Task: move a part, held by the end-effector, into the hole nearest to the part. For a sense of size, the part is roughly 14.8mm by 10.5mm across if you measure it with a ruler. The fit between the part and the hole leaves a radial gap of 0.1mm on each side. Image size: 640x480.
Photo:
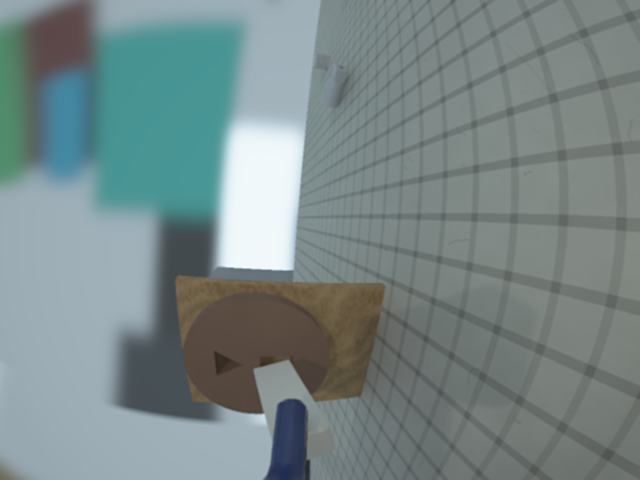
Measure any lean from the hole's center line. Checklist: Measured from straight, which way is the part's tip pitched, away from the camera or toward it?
The tip is pitched 14° away from the camera.
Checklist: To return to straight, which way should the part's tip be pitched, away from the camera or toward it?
The tip should be pitched 14° toward the camera.
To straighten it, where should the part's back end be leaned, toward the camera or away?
It should be leaned away from the camera.
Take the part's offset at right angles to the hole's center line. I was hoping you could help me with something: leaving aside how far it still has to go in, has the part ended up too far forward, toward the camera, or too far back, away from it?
forward
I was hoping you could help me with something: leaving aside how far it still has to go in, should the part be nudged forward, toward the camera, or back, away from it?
back
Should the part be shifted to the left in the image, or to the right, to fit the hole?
It should be shifted to the right.
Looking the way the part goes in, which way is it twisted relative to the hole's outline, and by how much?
Counterclockwise, 14°
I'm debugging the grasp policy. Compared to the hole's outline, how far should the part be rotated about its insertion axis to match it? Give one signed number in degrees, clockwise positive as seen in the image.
14°
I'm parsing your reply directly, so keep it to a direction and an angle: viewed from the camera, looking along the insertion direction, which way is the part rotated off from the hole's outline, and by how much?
counterclockwise 14°
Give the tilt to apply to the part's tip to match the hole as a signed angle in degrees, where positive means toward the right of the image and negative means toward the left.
+6°
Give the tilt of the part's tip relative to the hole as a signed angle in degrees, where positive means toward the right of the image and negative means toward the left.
-6°
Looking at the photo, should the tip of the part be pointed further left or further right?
It should be pointed further right.
